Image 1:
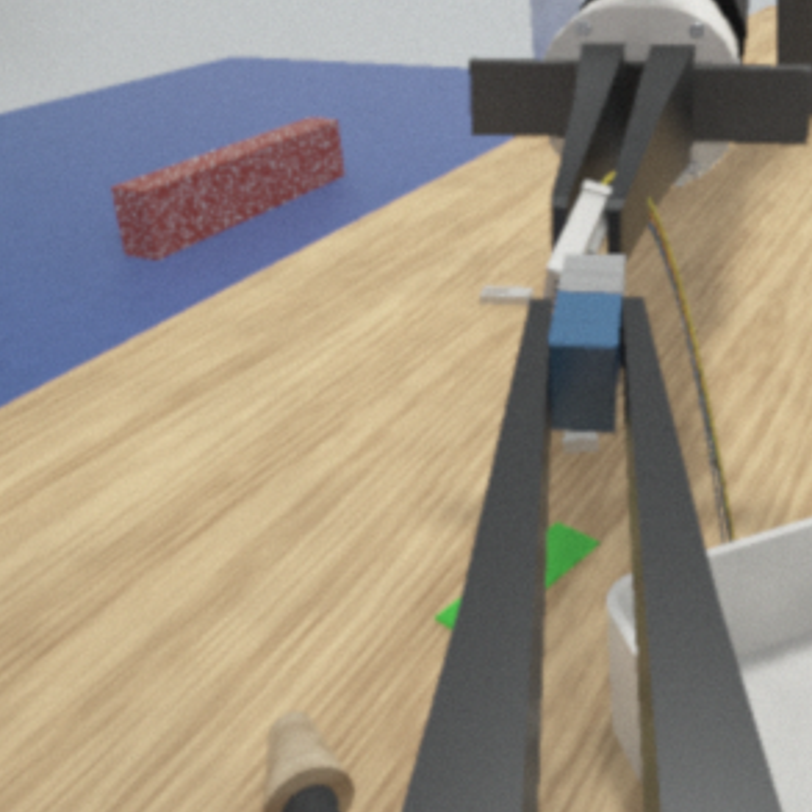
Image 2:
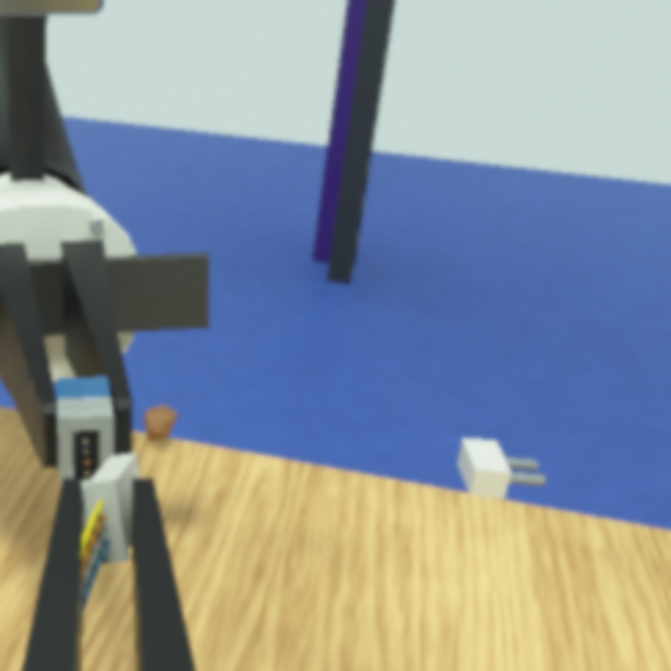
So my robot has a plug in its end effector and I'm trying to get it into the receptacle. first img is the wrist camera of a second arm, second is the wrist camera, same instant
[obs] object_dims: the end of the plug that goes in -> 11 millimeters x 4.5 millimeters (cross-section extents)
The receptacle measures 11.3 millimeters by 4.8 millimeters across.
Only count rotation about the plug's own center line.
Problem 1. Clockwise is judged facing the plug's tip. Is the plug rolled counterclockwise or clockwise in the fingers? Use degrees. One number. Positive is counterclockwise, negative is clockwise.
-10
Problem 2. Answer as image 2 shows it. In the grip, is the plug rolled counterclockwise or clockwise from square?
Counterclockwise
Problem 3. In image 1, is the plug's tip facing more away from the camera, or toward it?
Toward
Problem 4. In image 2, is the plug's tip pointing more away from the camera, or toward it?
Away
